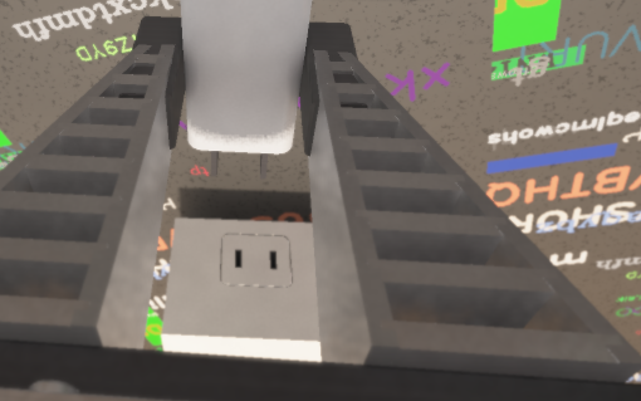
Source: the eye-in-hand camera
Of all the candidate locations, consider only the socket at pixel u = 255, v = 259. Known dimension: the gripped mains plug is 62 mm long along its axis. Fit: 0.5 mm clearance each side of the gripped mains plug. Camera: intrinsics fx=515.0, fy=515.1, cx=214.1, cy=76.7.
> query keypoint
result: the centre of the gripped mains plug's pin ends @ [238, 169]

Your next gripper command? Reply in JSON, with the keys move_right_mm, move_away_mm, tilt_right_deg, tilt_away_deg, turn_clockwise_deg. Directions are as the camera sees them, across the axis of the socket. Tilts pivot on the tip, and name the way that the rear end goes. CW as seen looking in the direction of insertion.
{"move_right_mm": 7.1, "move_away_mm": 12.1, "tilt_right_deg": 0, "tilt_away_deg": -1, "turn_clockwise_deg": -1}

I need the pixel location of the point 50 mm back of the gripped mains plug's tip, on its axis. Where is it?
[245, 9]

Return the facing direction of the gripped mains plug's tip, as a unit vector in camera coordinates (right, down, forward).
[0.00, 0.76, 0.65]

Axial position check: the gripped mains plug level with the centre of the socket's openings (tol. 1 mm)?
no

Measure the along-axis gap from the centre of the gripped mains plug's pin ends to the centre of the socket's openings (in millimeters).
66.2 mm

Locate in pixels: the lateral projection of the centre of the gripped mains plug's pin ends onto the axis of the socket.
[267, 137]

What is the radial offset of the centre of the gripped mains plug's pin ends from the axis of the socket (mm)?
14.0 mm

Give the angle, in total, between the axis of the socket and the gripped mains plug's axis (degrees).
1 degree
